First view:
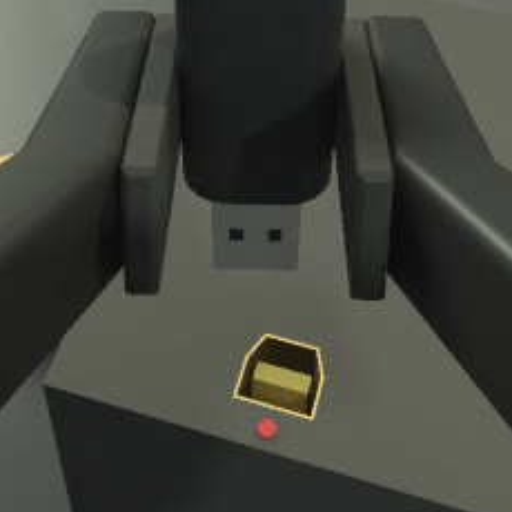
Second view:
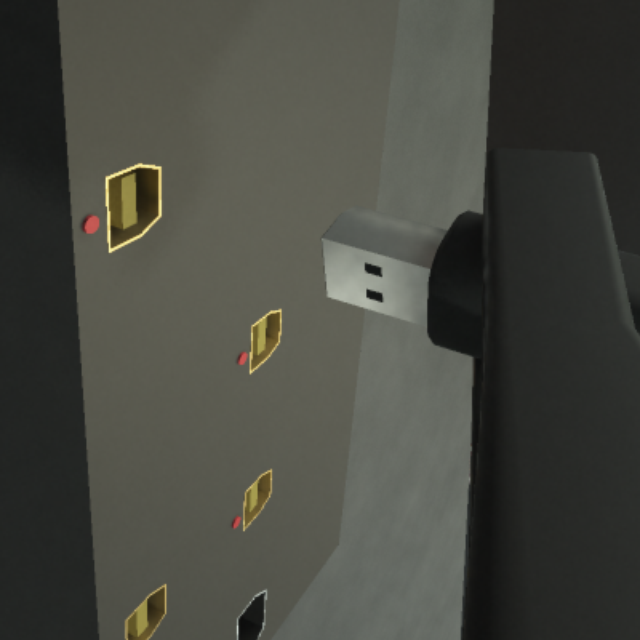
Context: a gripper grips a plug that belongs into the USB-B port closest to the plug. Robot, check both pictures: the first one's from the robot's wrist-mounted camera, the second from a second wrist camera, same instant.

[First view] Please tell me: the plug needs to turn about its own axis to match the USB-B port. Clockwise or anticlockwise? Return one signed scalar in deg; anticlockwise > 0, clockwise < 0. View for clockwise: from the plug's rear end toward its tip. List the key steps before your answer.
Across its tip, its midline runs from [214, 238] to [296, 240]
Matched to the USB-B port, that would run from [216, 229] to [295, 249]
So it's rolled about 15° anticlockwise
=> -15

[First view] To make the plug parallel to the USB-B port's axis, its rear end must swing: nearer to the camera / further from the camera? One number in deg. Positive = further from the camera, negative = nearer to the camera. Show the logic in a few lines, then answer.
If it were straight, the plug would be seen about 34° from end-on
It's seen about 36° from end-on
Its rear end leans 36 - 34 = 2° further from the camera, so its tip points nearer to the camera
=> -2
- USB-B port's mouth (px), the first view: [282, 374]
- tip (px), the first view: [255, 239]
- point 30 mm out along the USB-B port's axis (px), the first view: [294, 221]
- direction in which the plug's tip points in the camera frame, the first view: [-0.01, 0.75, 0.66]
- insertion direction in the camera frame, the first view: [-0.01, 0.73, 0.68]
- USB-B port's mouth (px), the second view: [134, 203]
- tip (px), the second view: [339, 245]
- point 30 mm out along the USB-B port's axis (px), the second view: [368, 281]
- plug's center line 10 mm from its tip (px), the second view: [428, 271]
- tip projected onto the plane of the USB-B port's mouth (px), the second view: [128, 177]
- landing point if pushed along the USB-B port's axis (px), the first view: [250, 372]
